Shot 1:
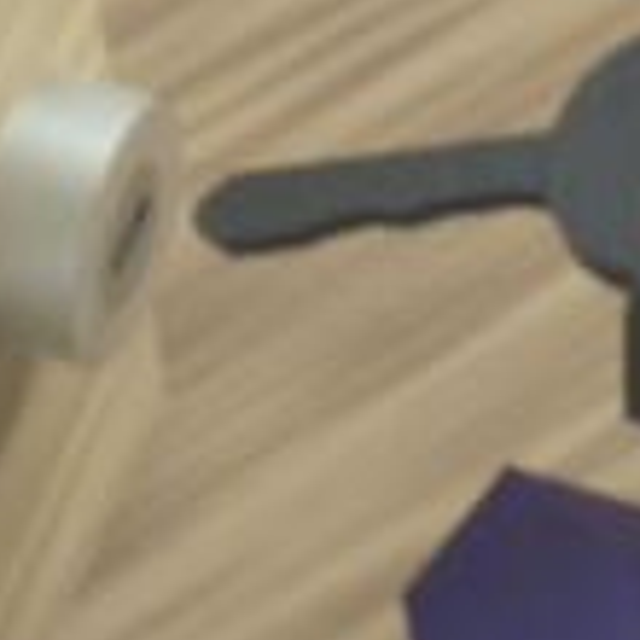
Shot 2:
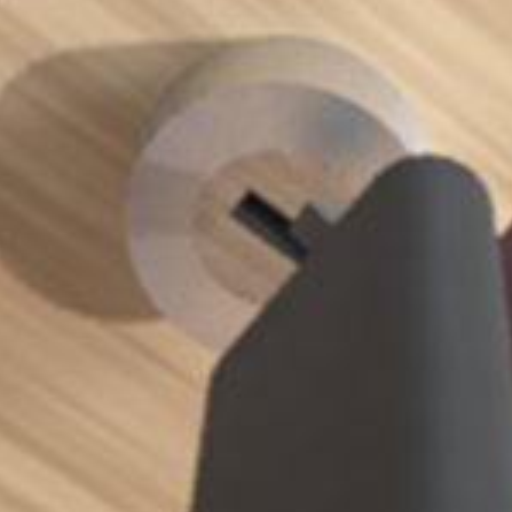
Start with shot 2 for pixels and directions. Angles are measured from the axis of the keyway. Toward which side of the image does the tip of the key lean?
Left

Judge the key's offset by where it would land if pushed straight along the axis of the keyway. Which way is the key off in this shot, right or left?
It's off to the right.

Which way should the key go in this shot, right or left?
It should go left.

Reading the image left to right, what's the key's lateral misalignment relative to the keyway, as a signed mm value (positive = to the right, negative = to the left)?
+3 mm

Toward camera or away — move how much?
4 mm away from the camera.

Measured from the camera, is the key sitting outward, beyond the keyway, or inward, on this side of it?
Inward
